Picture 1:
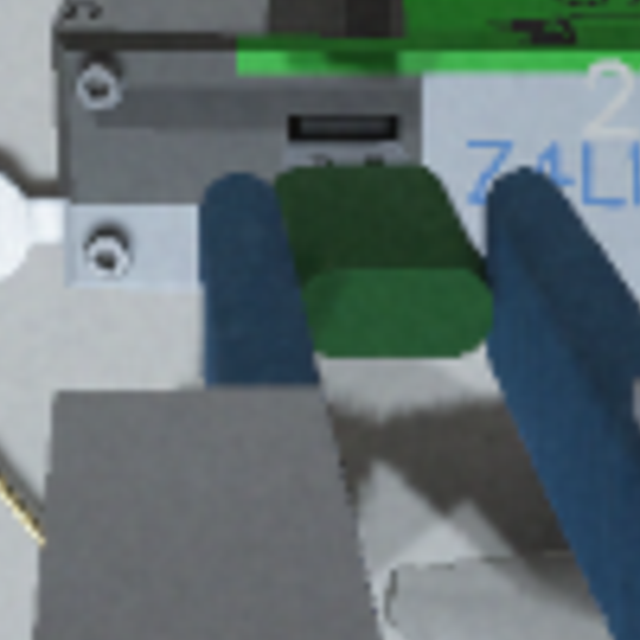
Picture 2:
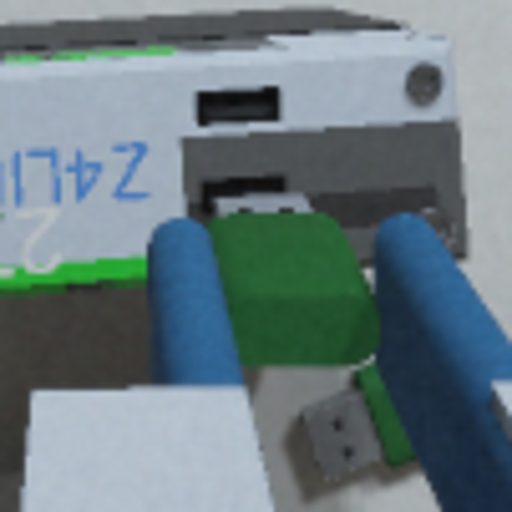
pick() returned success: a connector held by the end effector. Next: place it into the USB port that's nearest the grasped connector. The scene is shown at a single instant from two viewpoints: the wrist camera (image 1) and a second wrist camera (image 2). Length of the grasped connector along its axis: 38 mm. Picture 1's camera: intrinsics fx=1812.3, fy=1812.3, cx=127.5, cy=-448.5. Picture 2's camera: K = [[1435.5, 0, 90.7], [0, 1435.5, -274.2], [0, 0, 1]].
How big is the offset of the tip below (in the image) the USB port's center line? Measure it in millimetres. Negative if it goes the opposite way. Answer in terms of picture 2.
0.7
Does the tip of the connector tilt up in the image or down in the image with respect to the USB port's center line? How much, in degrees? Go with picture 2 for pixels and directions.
Up, 8 degrees
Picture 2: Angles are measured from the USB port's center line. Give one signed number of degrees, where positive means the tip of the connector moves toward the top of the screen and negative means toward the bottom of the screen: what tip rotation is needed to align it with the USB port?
-8
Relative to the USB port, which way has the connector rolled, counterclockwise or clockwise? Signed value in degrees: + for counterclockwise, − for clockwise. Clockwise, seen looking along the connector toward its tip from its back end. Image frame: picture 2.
-1
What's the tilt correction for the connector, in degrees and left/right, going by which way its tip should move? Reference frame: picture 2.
6° left
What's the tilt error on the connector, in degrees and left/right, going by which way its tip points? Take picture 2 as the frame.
6° right
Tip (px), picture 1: [341, 163]
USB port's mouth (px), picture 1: [344, 135]
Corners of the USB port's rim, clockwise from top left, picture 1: [288, 114], [400, 115], [401, 156], [289, 155]
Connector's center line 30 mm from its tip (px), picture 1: [382, 276]
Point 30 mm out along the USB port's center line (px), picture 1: [347, 278]
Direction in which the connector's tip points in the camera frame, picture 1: [0.00, 0.00, 1.00]
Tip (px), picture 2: [260, 212]
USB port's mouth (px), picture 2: [243, 195]
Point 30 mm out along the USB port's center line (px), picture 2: [299, 242]
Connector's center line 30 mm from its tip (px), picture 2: [292, 302]
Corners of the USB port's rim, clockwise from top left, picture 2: [199, 180], [285, 174], [288, 209], [201, 215]
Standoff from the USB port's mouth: 8.3 mm
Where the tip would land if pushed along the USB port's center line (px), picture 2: [246, 200]
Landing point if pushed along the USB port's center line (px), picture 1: [341, 128]
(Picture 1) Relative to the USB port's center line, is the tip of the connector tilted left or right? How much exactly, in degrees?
Left, 7 degrees
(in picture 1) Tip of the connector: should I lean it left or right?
Right.
